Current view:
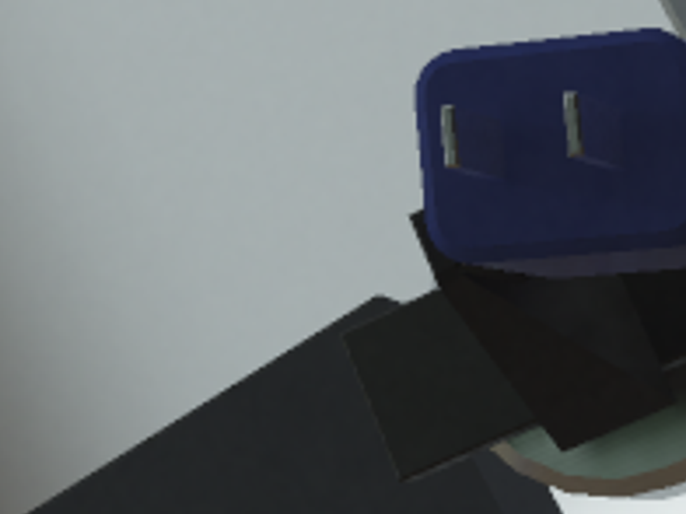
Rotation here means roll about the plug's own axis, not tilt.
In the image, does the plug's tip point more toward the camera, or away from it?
toward

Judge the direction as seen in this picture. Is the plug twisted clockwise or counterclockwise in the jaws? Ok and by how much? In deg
clockwise, 19°

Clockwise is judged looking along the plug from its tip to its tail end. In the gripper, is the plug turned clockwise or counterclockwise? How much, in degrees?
clockwise, 19°
